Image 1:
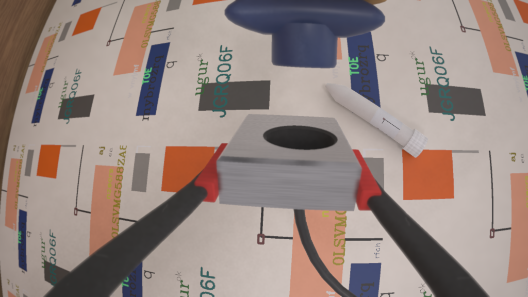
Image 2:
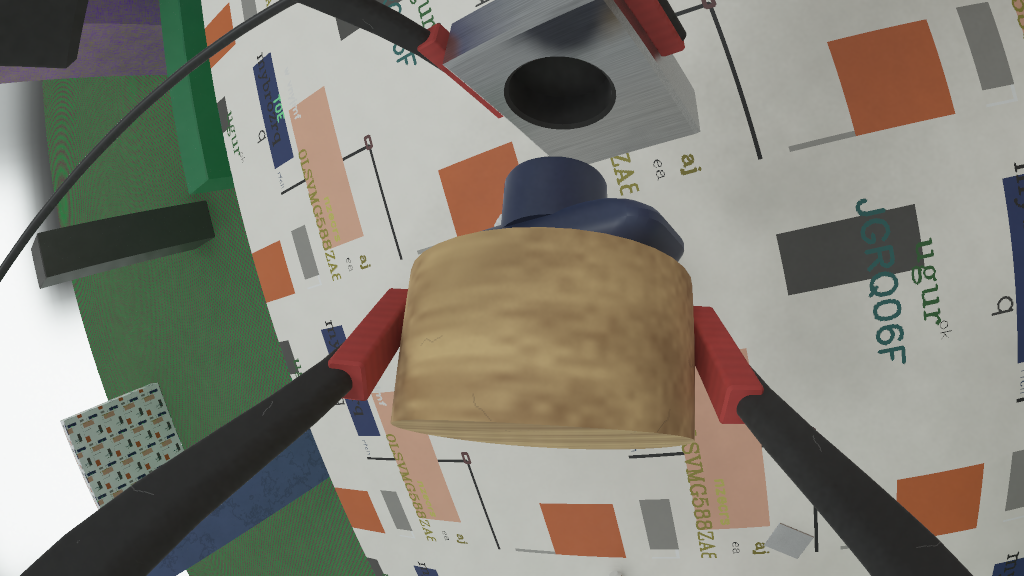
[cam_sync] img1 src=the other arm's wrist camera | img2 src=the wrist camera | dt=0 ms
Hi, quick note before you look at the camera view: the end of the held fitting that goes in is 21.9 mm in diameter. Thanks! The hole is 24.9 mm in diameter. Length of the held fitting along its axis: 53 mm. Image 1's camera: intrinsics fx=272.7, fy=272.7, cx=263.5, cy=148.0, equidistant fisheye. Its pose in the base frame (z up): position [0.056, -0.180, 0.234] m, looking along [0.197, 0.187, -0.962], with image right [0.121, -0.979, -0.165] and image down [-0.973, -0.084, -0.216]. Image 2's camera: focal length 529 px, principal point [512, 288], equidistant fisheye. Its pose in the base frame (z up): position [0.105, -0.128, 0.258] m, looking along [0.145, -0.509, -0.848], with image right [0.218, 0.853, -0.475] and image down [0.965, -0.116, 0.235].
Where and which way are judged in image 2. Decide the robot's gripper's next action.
It's lined up and straight, so push it straight in.
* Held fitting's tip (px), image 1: [303, 65]
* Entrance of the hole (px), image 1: [300, 136]
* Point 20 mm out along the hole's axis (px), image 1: [303, 80]
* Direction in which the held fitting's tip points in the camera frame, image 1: [-0.01, 0.93, 0.36]
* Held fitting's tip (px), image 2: [556, 183]
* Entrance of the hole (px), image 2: [559, 95]
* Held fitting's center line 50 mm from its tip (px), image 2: [543, 421]
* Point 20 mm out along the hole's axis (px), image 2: [557, 163]
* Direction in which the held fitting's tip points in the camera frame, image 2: [0.07, -0.94, 0.34]
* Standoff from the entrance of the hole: 25.1 mm
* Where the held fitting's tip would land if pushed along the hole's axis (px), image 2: [559, 96]
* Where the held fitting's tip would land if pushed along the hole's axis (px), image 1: [300, 136]
